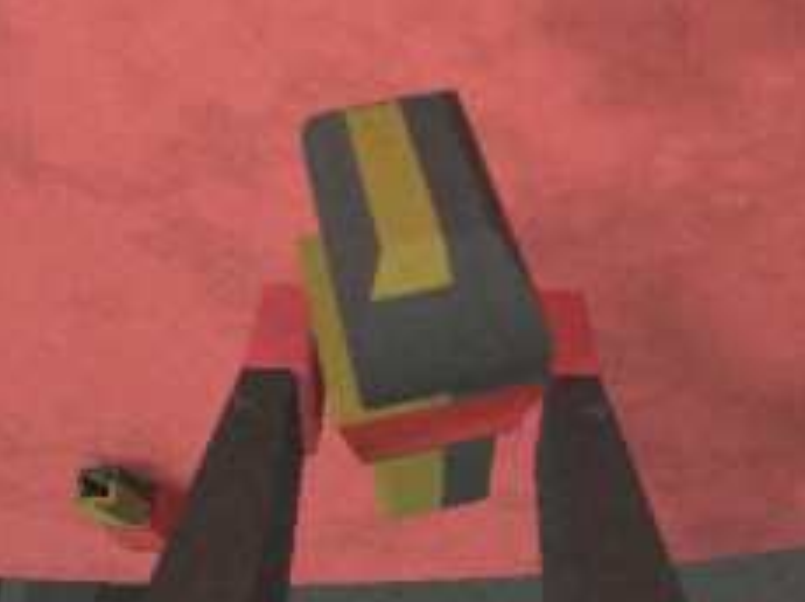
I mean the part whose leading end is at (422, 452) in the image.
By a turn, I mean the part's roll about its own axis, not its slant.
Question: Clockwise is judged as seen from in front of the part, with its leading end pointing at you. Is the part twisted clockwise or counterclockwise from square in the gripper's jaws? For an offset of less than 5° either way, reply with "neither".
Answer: Clockwise

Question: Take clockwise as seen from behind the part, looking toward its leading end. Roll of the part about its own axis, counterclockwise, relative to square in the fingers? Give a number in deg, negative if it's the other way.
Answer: 14.8
